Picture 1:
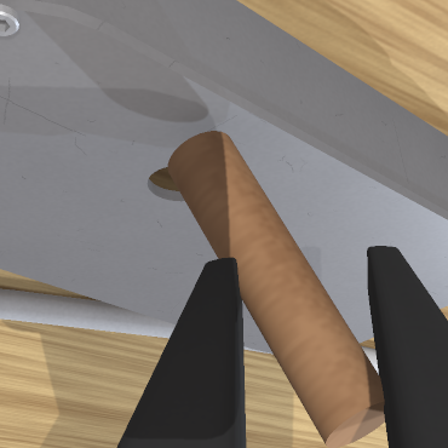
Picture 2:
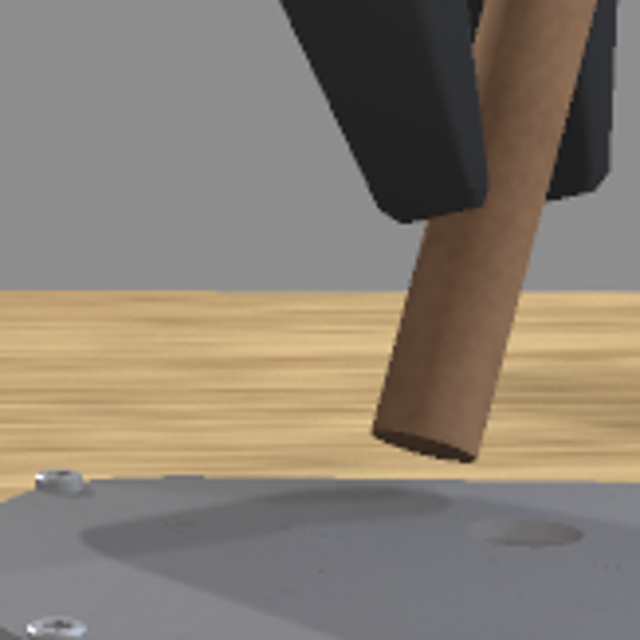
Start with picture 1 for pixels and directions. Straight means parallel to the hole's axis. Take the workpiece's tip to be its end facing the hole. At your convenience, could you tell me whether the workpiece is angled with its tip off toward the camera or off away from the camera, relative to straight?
Away

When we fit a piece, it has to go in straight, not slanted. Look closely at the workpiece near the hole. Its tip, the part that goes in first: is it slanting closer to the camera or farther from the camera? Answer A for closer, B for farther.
B

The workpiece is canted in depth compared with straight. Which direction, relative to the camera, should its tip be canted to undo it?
Toward the camera

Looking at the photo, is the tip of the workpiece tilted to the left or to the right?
To the left.

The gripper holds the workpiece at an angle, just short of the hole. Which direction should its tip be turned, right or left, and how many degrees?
Right, 24 degrees

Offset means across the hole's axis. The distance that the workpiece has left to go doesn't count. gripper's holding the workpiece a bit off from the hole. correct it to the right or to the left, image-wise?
to the left

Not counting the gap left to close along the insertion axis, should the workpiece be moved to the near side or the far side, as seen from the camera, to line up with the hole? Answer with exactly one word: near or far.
far

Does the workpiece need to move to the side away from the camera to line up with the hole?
Yes
